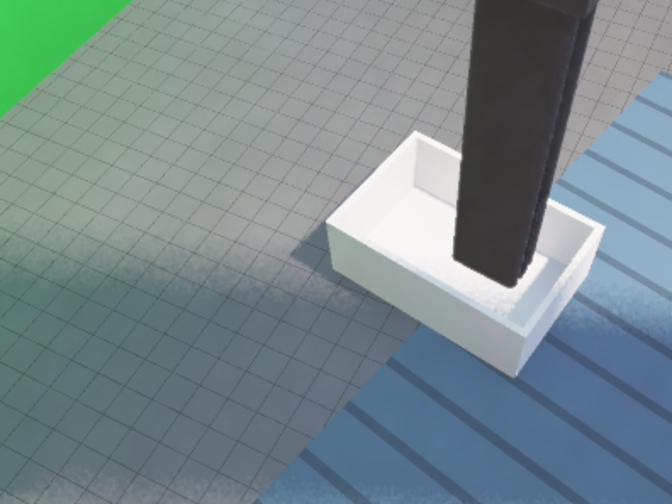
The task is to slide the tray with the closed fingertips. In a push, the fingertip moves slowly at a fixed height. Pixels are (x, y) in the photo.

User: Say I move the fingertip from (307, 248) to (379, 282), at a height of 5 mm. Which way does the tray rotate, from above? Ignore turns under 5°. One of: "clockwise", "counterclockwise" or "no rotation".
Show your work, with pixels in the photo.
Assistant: In the photo, it goes mostly right.
The center of mass is at (461, 254). Projected to the push's height, it's at (460, 266).
The push's line passes below the center of mass.
Pushing right, below the center of mass, turns it counterclockwise.
Answer: counterclockwise
